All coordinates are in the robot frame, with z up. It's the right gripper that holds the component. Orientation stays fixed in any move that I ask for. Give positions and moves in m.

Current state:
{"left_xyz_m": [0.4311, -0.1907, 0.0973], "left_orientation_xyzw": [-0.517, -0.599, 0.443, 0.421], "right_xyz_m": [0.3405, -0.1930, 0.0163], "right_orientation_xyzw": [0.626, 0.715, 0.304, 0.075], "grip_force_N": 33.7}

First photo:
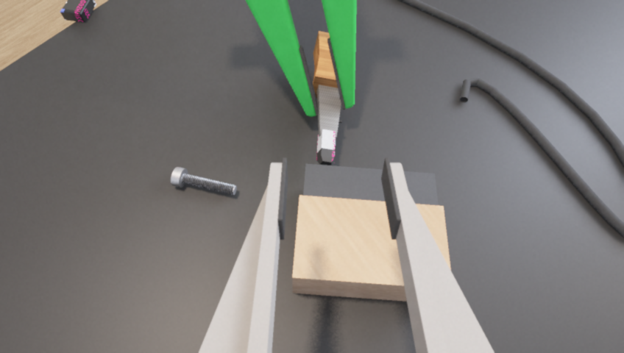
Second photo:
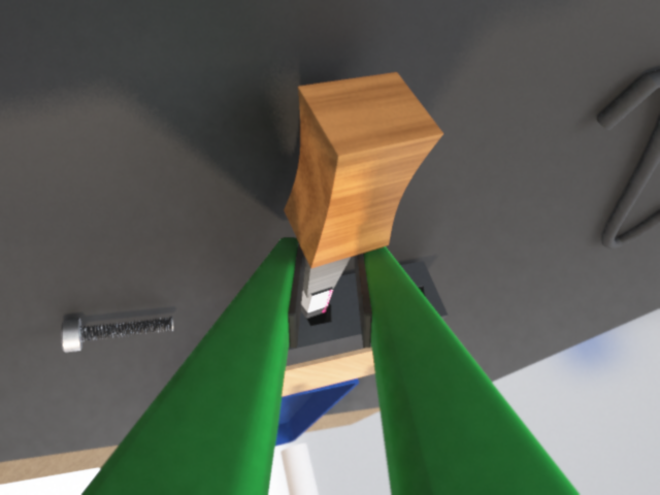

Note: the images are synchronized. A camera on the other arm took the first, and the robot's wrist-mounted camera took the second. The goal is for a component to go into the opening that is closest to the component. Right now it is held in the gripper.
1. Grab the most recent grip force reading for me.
33.7 N
